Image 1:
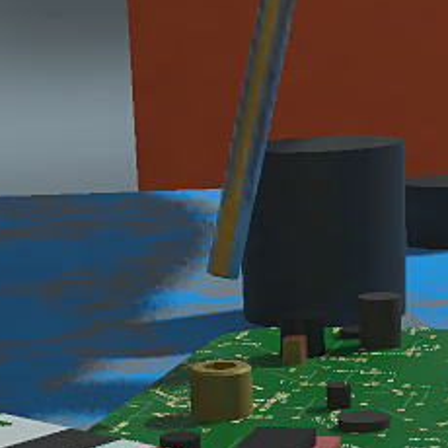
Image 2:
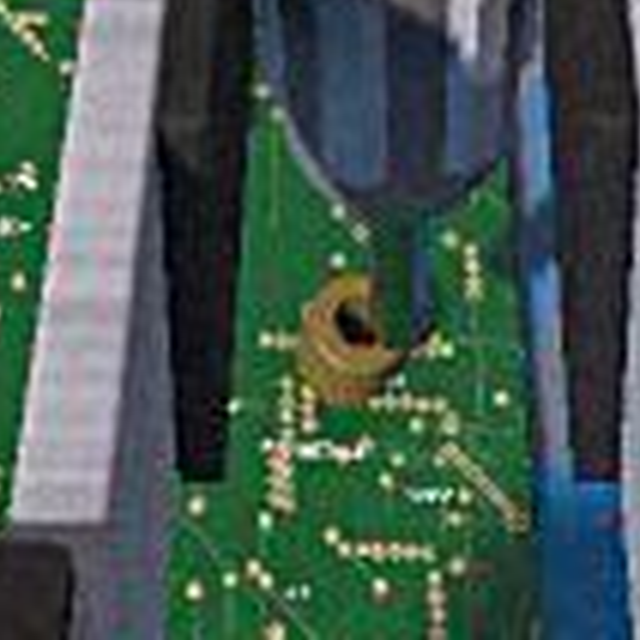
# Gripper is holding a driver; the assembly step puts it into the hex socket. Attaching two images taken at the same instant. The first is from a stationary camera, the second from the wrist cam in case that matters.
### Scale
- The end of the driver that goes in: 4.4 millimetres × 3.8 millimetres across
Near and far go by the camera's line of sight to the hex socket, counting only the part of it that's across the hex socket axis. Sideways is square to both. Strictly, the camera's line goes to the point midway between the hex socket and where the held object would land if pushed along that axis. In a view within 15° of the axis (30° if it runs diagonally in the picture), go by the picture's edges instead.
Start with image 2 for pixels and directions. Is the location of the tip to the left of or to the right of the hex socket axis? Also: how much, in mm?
2.9 mm right
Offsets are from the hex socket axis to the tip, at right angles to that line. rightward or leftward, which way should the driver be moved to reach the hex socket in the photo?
leftward
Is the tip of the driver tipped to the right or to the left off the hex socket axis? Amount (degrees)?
7° right
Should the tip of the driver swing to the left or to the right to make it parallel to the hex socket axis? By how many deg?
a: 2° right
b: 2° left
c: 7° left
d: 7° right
c
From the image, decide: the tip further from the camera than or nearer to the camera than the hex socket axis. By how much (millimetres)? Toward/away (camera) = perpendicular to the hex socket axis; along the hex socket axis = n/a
4.7 mm nearer
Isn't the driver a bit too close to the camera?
Yes
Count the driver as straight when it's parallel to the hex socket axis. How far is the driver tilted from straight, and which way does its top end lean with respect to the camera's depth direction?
13 degrees, top end toward the camera
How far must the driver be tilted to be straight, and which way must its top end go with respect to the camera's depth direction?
13 degrees, top end away from the camera
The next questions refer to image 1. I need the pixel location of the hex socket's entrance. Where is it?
(219, 366)
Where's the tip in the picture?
(222, 276)
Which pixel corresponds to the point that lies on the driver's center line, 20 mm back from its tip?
(253, 120)
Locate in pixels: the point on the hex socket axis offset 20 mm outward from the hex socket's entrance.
(212, 208)
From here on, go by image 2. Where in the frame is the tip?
(398, 324)
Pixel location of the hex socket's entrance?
(359, 321)
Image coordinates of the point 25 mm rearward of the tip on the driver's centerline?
(398, 206)
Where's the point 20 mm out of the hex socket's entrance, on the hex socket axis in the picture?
(410, 192)
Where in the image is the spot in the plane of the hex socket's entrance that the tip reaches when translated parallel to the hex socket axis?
(371, 389)
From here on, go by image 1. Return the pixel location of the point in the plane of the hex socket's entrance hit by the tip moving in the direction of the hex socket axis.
(225, 356)
